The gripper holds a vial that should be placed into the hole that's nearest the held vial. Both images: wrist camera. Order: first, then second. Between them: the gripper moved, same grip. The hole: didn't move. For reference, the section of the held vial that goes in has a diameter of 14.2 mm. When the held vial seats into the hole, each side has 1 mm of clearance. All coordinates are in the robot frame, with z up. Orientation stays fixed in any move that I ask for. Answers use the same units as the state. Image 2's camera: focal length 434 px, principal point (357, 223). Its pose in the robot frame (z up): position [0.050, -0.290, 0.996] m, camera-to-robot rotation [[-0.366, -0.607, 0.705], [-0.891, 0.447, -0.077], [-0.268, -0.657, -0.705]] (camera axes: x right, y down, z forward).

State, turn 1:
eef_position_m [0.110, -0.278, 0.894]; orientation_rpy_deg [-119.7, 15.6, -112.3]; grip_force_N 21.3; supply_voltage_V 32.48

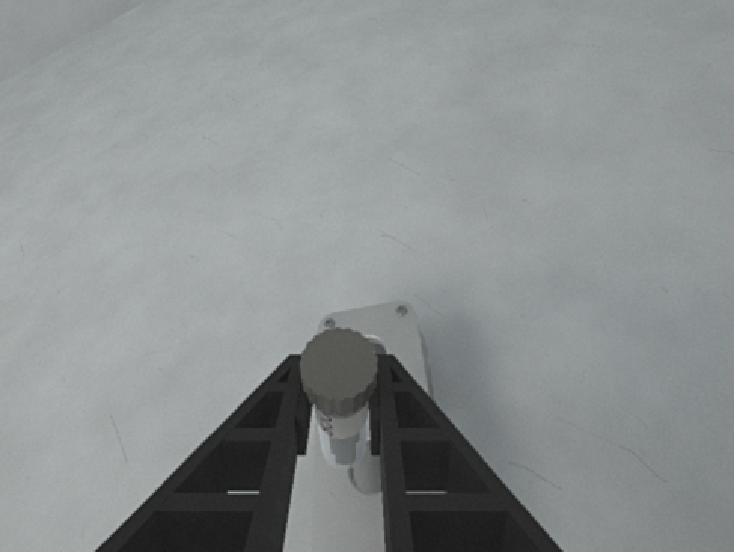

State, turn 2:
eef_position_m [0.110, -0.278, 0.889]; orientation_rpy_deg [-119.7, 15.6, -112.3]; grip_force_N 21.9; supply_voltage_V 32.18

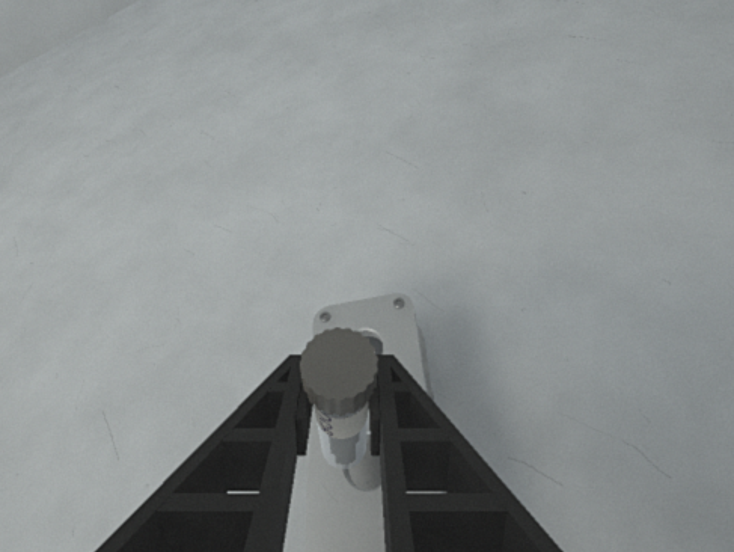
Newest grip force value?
21.9 N
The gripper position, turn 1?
[0.110, -0.278, 0.894]
